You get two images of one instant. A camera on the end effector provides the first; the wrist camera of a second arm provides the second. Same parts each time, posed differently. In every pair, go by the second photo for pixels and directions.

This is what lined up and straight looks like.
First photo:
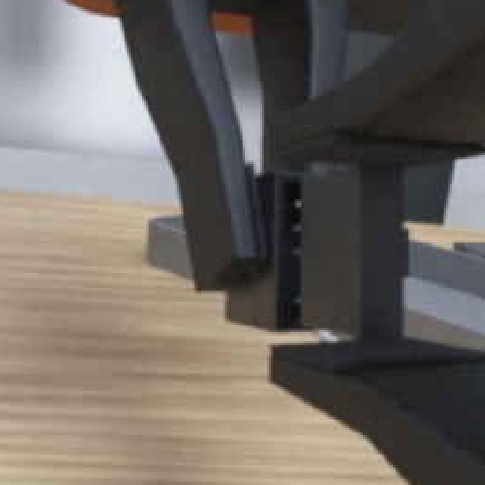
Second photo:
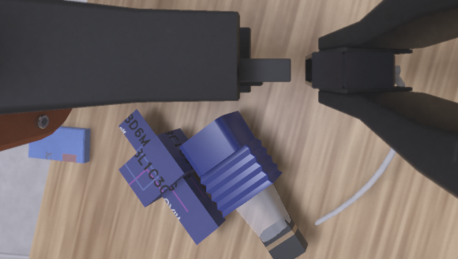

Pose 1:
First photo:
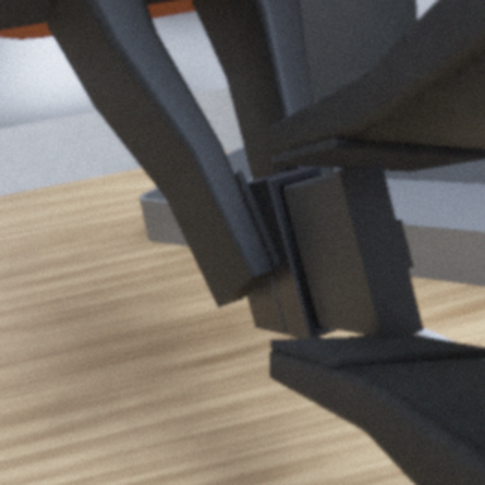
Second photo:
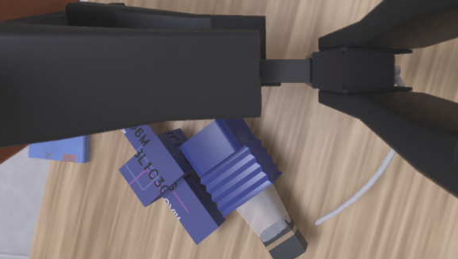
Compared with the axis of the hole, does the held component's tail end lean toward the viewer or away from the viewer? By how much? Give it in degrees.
0.1° toward
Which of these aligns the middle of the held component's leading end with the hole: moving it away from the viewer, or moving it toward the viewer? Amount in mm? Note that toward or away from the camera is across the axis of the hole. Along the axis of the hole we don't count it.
0 mm
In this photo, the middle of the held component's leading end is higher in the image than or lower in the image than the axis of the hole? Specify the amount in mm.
0 mm
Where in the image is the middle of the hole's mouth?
[308, 70]

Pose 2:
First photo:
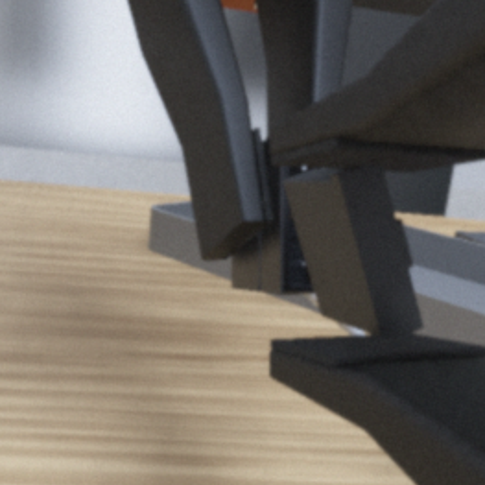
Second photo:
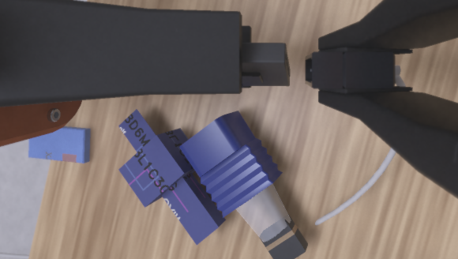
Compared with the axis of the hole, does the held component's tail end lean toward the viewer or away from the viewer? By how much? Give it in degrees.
5.1° away
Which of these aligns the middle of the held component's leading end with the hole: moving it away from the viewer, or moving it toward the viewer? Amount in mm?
5 mm toward
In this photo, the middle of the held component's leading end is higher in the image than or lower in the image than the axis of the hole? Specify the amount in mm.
1 mm higher
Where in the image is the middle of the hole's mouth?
[308, 70]
